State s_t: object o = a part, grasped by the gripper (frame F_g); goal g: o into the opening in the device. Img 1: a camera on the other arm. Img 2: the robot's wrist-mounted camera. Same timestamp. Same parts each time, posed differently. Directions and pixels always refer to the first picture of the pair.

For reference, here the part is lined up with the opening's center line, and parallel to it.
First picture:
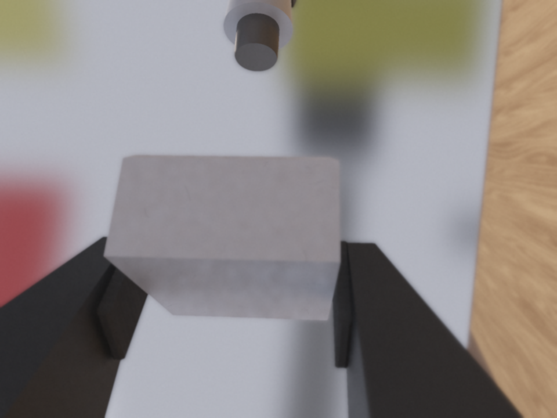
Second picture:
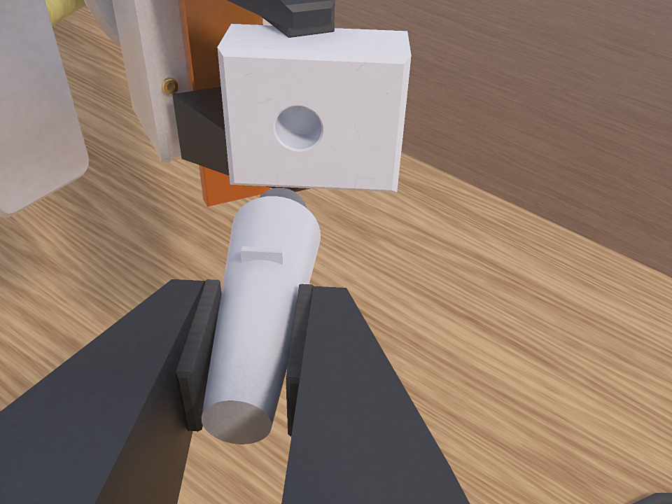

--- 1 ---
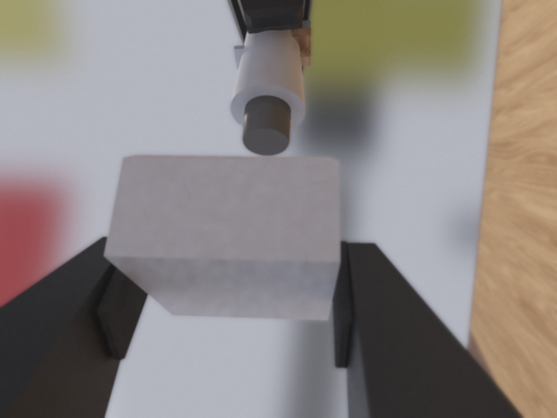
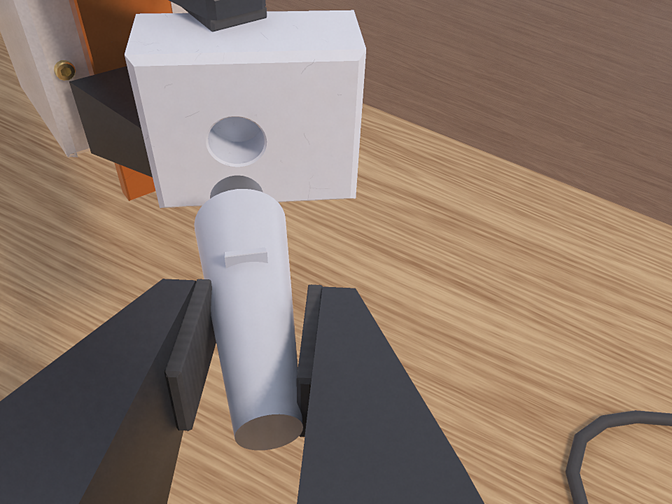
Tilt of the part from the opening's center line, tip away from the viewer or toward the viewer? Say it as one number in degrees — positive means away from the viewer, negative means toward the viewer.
-5
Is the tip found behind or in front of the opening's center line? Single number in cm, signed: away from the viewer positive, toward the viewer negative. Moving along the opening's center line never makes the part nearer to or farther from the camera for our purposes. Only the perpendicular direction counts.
-0.06
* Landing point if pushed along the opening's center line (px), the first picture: (262, 197)
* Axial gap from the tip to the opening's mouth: 1.08 cm

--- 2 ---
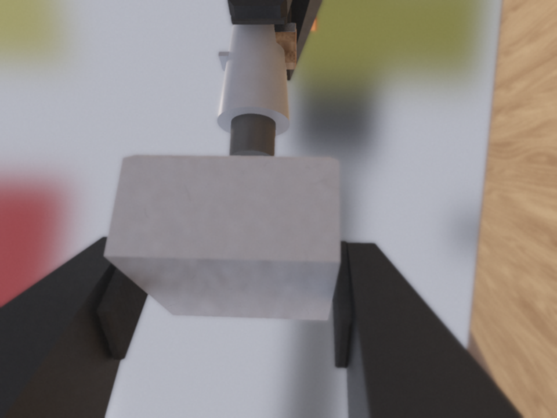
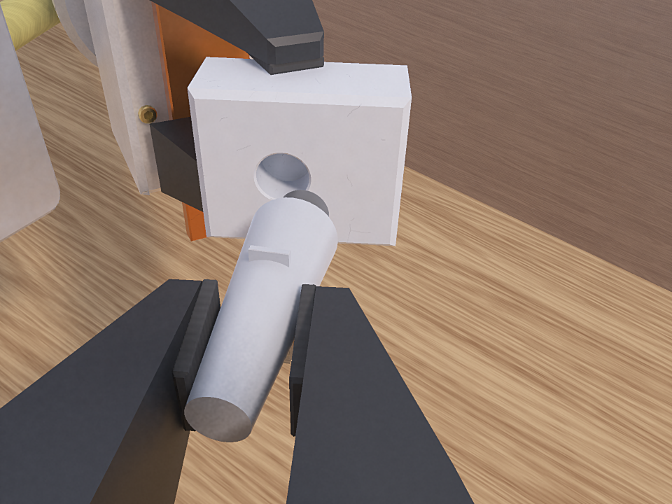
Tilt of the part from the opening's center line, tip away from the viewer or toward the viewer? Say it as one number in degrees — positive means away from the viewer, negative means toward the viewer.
+8
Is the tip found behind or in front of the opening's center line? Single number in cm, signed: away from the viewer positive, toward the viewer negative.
+0.48
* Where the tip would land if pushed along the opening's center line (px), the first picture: (248, 209)
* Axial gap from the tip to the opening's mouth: 1.03 cm

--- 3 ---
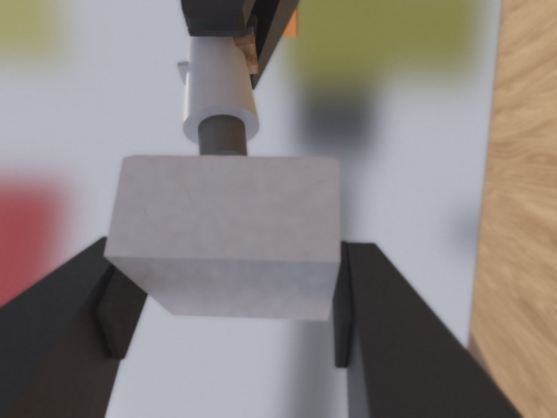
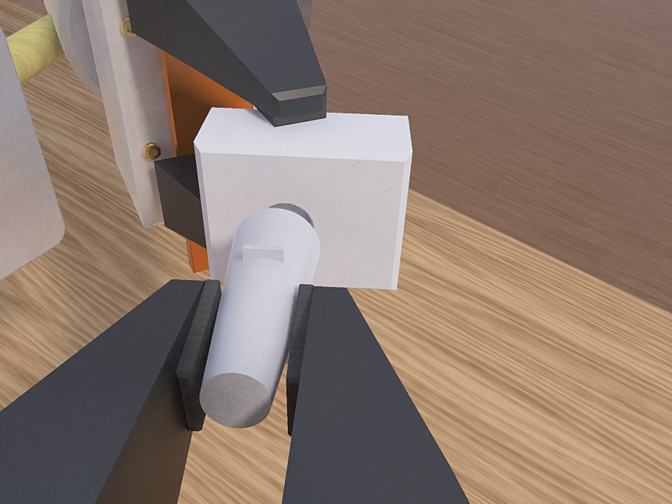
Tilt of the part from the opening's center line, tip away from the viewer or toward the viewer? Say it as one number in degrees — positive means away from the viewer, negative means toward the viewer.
-2
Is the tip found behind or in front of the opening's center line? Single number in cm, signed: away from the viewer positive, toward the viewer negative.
+0.09
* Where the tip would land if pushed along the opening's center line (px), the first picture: (220, 197)
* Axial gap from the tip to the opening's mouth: 0.68 cm

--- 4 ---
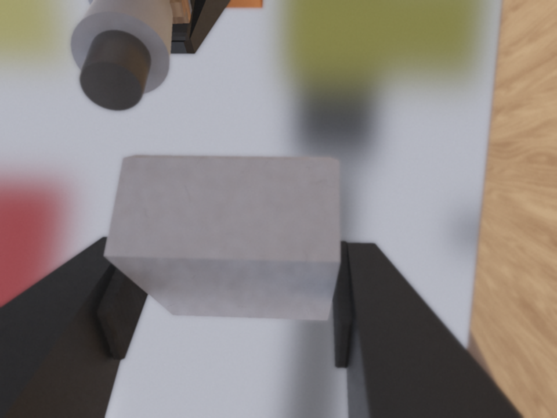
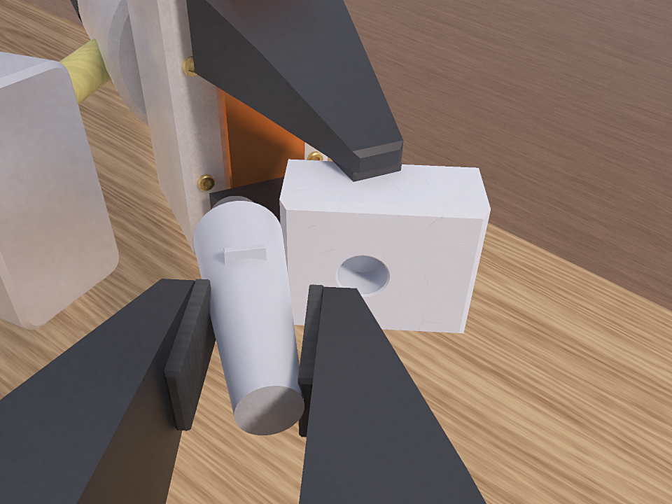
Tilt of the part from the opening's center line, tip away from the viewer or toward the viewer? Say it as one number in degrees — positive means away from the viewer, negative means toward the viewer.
-16
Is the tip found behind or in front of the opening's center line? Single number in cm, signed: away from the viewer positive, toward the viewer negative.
-1.69
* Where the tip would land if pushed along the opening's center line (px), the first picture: (103, 123)
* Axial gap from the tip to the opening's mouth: 0.58 cm
